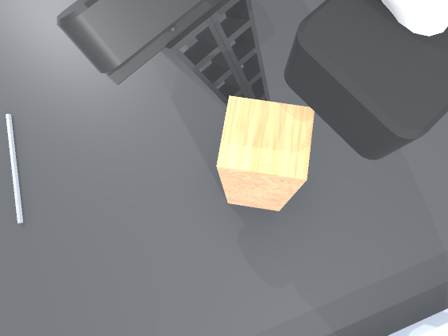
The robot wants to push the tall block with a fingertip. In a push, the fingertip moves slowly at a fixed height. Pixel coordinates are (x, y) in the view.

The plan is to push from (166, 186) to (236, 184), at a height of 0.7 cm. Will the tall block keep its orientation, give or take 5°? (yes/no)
yes
